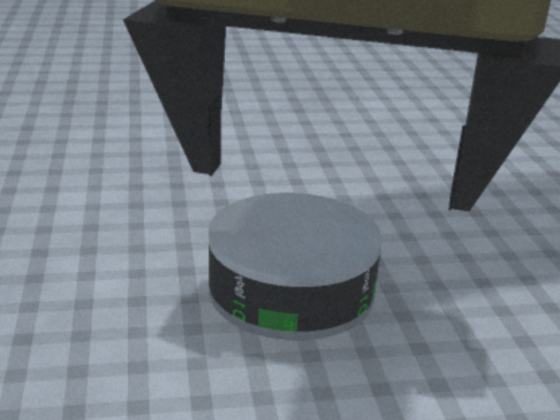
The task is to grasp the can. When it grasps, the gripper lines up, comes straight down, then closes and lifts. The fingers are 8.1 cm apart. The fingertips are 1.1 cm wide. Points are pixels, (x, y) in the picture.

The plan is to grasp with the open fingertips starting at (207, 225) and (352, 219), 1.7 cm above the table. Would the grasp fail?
Yes.
